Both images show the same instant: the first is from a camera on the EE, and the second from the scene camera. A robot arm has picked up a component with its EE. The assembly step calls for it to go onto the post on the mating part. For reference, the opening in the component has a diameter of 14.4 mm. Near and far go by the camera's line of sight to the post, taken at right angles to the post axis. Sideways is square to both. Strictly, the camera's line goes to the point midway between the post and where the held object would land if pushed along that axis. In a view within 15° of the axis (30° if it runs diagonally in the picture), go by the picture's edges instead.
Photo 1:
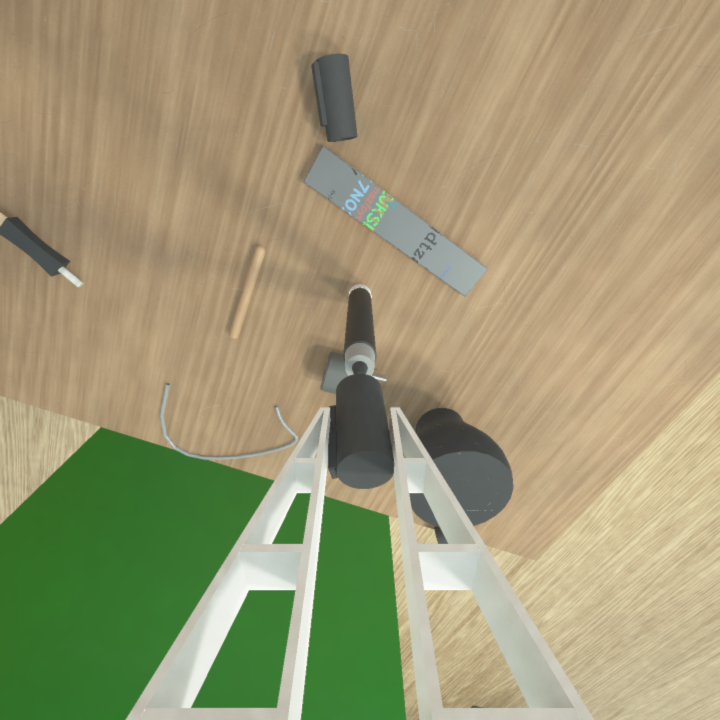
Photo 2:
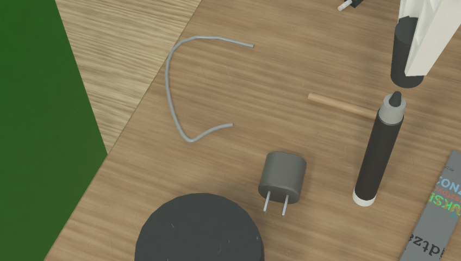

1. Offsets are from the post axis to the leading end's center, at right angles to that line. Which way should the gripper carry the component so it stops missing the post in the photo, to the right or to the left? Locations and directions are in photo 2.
It should carry it to the left.
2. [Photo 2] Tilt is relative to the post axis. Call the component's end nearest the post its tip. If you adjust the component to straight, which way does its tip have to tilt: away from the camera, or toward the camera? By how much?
Toward the camera, 7 degrees
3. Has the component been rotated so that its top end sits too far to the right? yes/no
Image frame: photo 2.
no
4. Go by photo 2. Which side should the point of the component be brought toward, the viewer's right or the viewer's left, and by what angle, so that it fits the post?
The viewer's left, 6°
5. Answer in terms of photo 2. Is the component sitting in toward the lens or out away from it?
out
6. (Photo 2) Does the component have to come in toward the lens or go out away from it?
in
